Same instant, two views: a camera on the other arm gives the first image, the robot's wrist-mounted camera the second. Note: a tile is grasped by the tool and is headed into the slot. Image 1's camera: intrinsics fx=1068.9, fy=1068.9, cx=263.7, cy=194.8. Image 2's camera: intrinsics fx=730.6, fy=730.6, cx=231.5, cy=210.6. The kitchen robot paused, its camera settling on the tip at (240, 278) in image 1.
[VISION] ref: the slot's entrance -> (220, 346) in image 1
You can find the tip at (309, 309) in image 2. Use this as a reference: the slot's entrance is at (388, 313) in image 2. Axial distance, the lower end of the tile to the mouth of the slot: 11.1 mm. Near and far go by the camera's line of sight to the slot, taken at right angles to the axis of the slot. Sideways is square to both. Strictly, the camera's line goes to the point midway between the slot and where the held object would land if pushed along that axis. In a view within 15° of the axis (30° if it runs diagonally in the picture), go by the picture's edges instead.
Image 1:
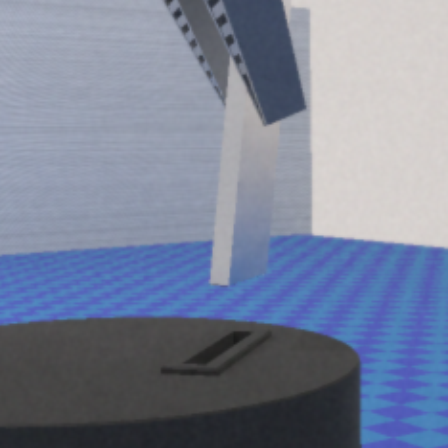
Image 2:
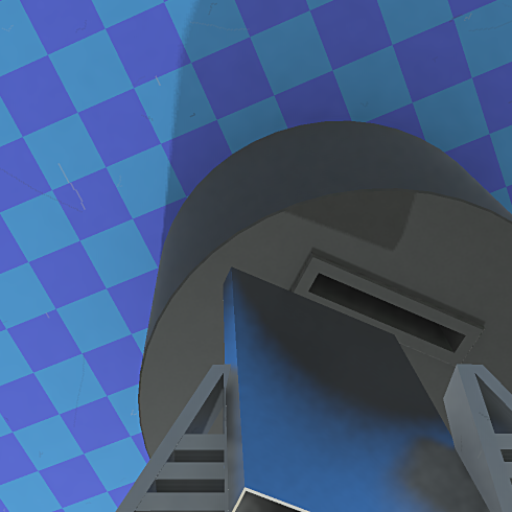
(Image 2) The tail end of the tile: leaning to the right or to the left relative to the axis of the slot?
Right
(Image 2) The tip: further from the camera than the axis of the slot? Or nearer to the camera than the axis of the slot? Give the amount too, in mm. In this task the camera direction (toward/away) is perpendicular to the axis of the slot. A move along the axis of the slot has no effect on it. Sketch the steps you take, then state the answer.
Image 2: tip at (309, 309), slot at (388, 313)
Image 1: tip at (240, 278), slot at (220, 346)
Let g be the gap along the axis, d the offset away from image 2's camera, and s the offset to the right in image 2
s ≈ -14.4 mm
In image 2 it looks -6.3 mm out along the axis: 0.52 g + 0.85 d + 0.08 s = -6.3
In image 1 it looks 14.3 mm out along the axis: 0.98 g - 0.09 d - 0.16 s = 14.3
Solving: g = 11.1 mm, d = -12.8 mm
=> Nearer, 12.8 mm
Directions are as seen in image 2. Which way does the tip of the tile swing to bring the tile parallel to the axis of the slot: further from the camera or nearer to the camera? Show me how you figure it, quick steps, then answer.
If it were straight, the tile would be seen about 29° from end-on
It's seen about 24° from end-on
Its tail end leans 29 - 24 = 5° nearer to the camera, so its tip points further from the camera
=> Nearer
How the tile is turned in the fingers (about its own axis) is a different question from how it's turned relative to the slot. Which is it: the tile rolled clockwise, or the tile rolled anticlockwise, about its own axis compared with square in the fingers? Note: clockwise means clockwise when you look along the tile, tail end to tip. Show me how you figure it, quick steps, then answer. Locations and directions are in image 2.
Across its tip, its midline runs from (227, 275) to (389, 342)
Square in the fingers, that would run from (219, 309) to (399, 309)
So it's rolled about 23° clockwise
=> Clockwise
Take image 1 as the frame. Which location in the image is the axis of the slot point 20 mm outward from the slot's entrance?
(219, 245)
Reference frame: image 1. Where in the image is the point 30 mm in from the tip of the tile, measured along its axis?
(252, 139)
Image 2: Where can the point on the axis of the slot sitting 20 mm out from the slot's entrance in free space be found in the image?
(411, 366)
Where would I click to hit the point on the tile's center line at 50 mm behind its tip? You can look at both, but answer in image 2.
(358, 463)
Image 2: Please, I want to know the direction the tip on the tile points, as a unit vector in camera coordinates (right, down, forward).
[-0.02, -0.25, 0.97]
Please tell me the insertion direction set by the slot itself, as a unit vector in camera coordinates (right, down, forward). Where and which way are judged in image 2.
[-0.02, -0.35, 0.93]
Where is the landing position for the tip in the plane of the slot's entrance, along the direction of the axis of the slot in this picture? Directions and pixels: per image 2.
(303, 283)
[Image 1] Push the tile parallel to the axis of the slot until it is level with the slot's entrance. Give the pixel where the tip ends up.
(240, 330)
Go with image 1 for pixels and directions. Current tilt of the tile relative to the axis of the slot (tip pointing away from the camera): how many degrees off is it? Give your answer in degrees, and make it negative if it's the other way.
-1
